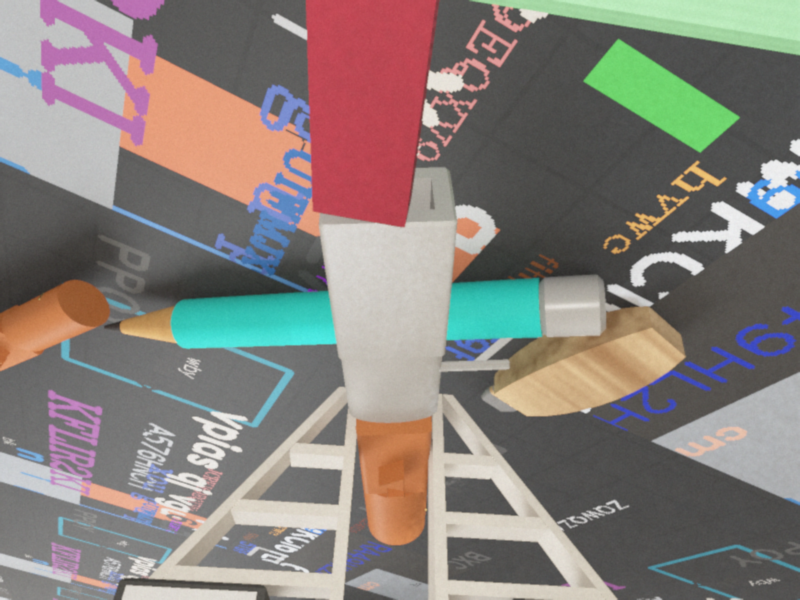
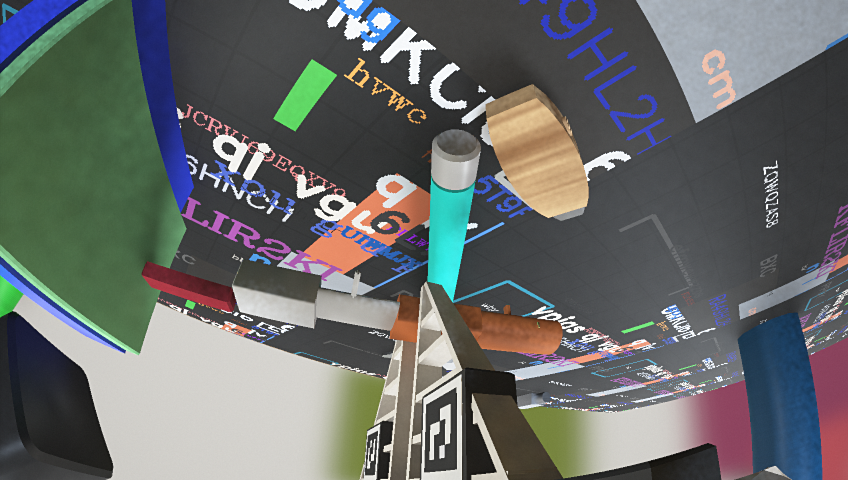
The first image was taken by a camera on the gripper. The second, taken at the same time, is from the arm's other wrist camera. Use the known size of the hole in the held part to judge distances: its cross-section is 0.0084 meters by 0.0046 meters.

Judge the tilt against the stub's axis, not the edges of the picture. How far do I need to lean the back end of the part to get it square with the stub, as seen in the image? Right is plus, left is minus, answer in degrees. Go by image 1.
-5.7°
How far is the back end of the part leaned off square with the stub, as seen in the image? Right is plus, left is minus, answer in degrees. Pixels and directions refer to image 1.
5.7°
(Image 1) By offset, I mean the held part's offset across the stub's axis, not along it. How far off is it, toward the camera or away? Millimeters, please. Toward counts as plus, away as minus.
-3.6 mm
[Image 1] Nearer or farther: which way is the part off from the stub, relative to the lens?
Farther
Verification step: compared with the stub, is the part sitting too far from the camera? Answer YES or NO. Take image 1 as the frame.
YES
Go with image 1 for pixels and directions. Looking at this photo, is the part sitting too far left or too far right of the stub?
It's sitting too far right.
